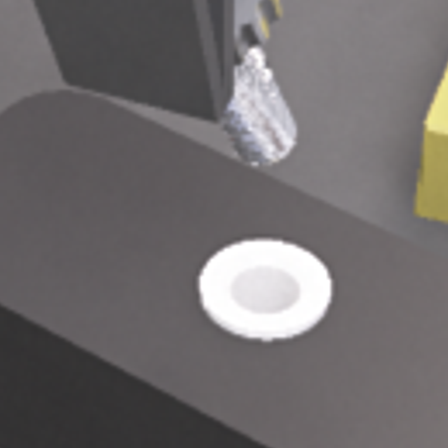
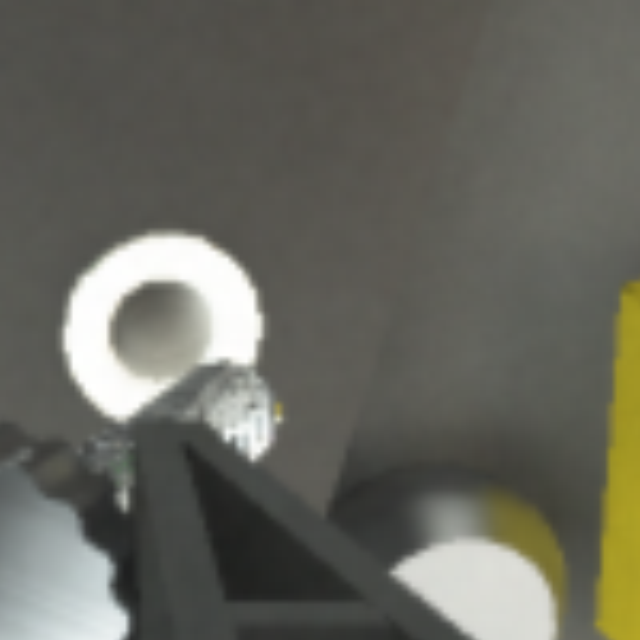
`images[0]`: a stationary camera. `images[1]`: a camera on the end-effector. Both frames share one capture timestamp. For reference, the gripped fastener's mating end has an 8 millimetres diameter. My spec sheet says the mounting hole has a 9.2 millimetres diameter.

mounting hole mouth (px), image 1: [265, 285]
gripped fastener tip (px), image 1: [264, 135]
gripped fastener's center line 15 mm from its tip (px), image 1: [239, 86]
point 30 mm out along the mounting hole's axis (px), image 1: [277, 99]
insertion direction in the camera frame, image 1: [0.01, 0.67, 0.75]
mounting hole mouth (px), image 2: [163, 333]
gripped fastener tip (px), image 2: [227, 409]
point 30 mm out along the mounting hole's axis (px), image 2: [245, 455]
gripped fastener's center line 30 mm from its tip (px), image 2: [68, 535]
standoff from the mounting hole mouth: 24 mm
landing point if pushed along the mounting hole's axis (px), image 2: [164, 318]
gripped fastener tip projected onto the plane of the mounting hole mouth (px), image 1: [255, 281]
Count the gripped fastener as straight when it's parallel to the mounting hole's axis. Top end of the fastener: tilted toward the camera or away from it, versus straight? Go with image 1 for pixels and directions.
Toward
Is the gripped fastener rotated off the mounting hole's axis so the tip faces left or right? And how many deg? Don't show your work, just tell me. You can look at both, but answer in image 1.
right, 12 degrees
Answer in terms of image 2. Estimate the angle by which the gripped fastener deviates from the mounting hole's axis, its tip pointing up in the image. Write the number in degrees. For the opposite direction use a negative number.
-3
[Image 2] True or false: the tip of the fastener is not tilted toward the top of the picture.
True
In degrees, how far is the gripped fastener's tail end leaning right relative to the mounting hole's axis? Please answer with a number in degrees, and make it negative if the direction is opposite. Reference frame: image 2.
-31
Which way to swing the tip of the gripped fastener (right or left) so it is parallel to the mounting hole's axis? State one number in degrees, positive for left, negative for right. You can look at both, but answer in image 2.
31
